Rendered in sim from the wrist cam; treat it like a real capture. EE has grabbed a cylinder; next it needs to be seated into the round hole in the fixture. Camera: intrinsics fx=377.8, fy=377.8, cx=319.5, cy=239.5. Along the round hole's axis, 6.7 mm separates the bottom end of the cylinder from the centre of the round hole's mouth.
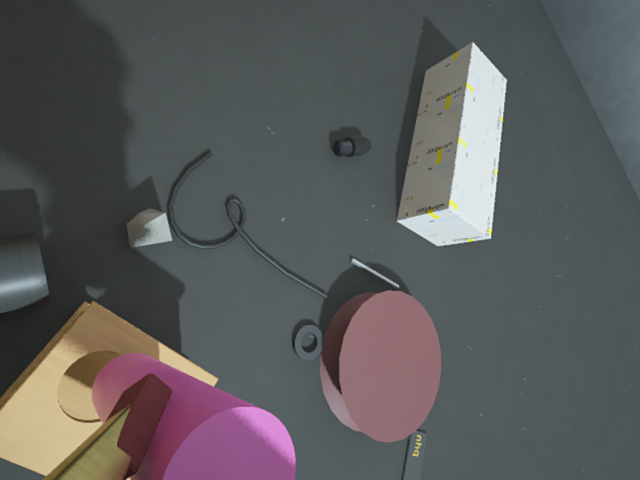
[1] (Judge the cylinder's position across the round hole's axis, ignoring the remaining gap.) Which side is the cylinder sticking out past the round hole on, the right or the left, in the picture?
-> right

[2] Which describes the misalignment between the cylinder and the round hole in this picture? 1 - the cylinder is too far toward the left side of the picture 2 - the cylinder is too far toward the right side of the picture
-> 2

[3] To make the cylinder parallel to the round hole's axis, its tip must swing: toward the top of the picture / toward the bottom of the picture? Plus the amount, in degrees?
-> 0°

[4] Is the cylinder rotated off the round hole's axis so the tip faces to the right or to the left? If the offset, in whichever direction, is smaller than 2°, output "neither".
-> neither
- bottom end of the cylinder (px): [130, 387]
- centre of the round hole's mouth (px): [98, 386]
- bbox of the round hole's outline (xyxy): [57, 350, 136, 423]
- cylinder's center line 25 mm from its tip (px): [142, 398]
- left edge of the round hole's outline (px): [57, 390]
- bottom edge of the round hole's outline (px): [95, 422]
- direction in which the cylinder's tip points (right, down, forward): [-0.58, 0.14, 0.80]
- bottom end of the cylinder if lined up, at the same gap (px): [100, 388]
